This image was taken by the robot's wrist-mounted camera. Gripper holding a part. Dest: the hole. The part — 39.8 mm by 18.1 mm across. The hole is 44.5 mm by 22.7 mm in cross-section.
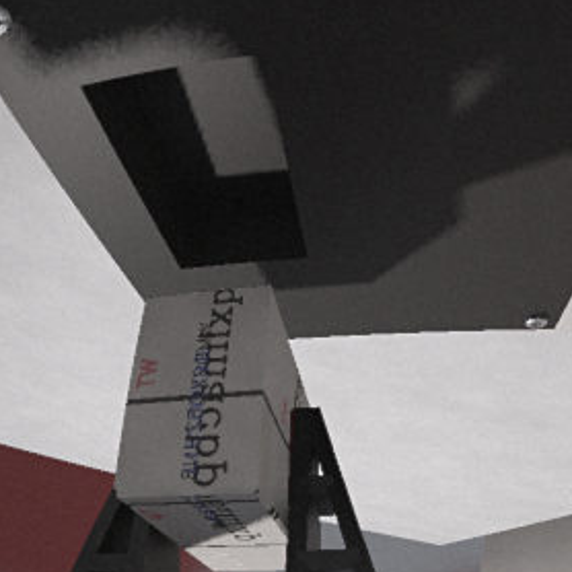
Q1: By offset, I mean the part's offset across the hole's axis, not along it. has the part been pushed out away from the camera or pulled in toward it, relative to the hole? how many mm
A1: pushed out away from the camera, 22.5 mm
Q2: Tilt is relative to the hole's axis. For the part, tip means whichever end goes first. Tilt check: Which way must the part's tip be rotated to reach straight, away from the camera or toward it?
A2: The tip must be rotated 8° toward the camera.
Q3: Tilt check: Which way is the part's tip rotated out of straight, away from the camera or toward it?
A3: The tip is rotated 8° away from the camera.
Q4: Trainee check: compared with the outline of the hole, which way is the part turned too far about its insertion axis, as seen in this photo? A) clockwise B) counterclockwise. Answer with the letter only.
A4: B
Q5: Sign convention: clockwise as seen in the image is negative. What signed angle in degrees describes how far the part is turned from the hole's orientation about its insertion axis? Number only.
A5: 2
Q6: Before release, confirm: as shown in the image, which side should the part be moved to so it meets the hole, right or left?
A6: Left
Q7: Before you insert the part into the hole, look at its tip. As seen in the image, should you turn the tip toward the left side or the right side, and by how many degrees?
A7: The left side, 3 degrees
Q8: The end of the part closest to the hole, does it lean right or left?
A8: It leans right.
